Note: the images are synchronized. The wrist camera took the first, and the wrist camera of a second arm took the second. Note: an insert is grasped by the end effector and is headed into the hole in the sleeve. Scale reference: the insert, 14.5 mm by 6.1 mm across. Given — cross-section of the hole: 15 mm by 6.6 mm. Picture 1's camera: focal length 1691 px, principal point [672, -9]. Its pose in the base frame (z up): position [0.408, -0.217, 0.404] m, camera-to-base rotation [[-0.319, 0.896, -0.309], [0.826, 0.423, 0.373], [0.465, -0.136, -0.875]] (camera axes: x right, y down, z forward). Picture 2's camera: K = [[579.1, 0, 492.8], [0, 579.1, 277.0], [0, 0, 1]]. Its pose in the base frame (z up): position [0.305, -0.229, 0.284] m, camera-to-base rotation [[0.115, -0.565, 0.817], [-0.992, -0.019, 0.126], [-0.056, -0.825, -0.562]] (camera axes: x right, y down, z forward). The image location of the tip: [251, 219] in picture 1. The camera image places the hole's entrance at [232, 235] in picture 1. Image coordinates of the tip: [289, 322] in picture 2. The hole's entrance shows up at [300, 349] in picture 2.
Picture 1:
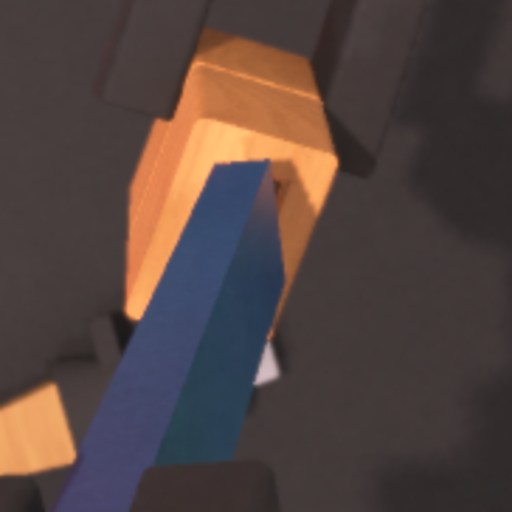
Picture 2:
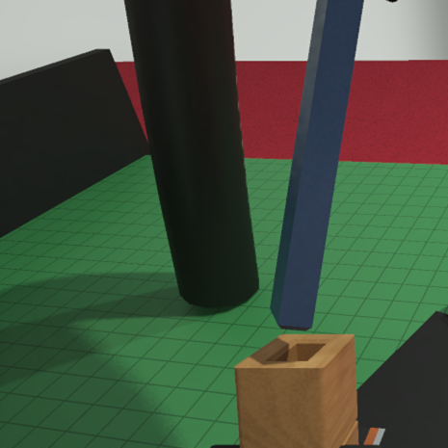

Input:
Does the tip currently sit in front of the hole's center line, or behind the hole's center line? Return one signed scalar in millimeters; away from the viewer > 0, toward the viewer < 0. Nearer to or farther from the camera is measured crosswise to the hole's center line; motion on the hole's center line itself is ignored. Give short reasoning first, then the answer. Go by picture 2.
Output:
Picture 2: tip at [289, 322], hole at [300, 349]
Picture 1: tip at [251, 219], hole at [232, 235]
Let g be the gap along the axis, d the offset away from picture 2's camera, and s the offset to the right in picture 2
s ≈ -1.8 mm
In picture 2 it looks 5.5 mm out along the axis: 0.97 g + 0.26 d = 5.5
In picture 1 it looks -1.5 mm out along the axis: 0.4 g + 0.91 d - 0.08 s = -1.5
Solving: g = 7.0 mm, d = -4.9 mm
So: -4.9
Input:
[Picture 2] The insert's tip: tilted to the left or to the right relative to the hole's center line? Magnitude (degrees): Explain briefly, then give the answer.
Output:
Tip at [289, 322]
50 mm back along its center line: [329, 61]
If it were straight, that would be at [274, 52]
The difference has a component of 54.9 px to the right
At about 5.72 px/mm, that's 54.9 / 5.72 = 9.6 mm
Its back end leans asin(9.6 / 50) = 11° that way, so its tip points to the left
So: 11° left
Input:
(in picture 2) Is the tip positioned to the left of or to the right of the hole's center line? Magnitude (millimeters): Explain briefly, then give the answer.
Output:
Tip at [289, 322], hole at [300, 349]
Gap along the axis ≈ 7.0 mm
Pushed straight in, it lands at [291, 356]
Its miss has a component of 9.5 px to the left
Scale that way ≈ 5.28 px/mm
Offset = 9.5 / 5.28 = 1.8 mm
So: 1.8 mm left
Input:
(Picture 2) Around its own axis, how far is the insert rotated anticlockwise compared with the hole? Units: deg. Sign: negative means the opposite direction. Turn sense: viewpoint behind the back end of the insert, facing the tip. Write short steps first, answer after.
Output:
Across its tip, its midline runs from [277, 321] to [300, 322]
Matched to the hole, that would run from [278, 320] to [300, 324]
So it's rolled about 26° anticlockwise
So: 26
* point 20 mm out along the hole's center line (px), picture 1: [239, 313]
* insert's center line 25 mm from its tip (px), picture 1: [213, 321]
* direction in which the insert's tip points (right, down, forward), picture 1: [-0.09, -0.26, 0.96]
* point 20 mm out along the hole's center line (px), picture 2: [295, 252]
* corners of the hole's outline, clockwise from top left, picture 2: [270, 360], [296, 340], [326, 340], [304, 360]
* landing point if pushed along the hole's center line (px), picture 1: [248, 195]
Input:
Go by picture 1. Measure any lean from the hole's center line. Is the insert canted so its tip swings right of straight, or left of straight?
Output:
Right
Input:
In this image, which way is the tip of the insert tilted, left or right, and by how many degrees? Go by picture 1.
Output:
Right, 11 degrees
